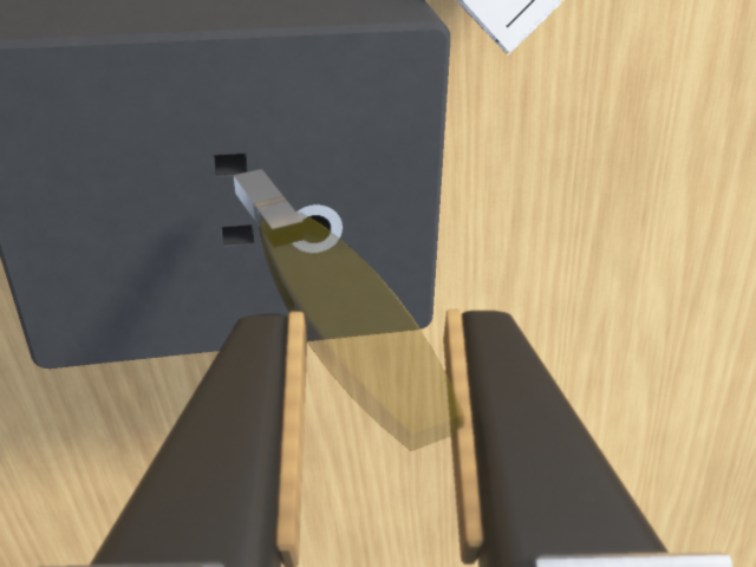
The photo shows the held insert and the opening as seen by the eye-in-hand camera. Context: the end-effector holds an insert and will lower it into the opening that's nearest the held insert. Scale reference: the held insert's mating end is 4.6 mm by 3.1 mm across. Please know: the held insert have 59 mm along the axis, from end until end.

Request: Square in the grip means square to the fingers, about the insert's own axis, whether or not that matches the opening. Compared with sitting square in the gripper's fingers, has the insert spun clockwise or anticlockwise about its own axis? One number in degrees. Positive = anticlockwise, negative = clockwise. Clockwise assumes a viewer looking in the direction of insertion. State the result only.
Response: -1

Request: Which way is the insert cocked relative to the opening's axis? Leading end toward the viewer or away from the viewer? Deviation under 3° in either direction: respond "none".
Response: none

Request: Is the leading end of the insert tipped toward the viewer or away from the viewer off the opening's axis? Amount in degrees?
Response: toward, 1°

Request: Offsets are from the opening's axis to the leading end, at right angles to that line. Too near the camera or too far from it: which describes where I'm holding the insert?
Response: Too near the camera.

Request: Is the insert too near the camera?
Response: Yes

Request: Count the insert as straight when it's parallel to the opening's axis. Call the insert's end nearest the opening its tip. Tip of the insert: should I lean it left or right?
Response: Right.
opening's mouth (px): [230, 165]
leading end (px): [248, 180]
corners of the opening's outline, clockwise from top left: [213, 155], [245, 153], [247, 174], [215, 176]
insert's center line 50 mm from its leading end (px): [397, 379]

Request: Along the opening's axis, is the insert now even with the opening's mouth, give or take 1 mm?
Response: no
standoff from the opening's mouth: 10 mm
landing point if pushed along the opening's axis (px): [245, 154]
